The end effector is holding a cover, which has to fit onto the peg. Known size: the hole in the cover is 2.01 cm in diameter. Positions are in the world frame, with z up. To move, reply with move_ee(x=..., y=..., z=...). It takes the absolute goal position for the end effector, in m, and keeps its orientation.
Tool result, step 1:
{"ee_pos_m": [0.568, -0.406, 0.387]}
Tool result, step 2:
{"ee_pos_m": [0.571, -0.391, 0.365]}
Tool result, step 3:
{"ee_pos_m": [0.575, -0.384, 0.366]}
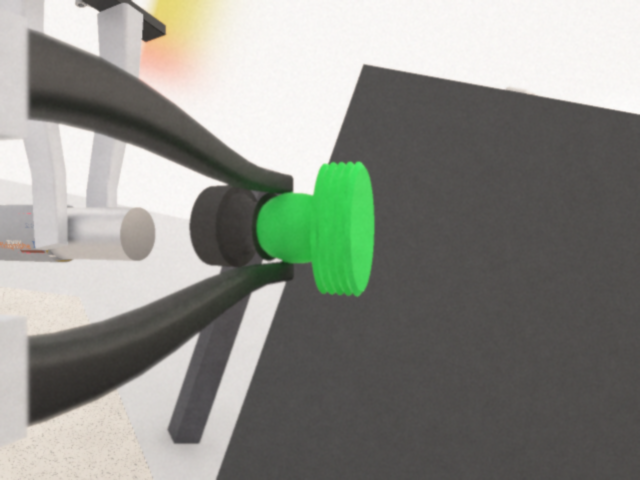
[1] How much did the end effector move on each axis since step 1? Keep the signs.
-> [0.007, 0.022, -0.021]
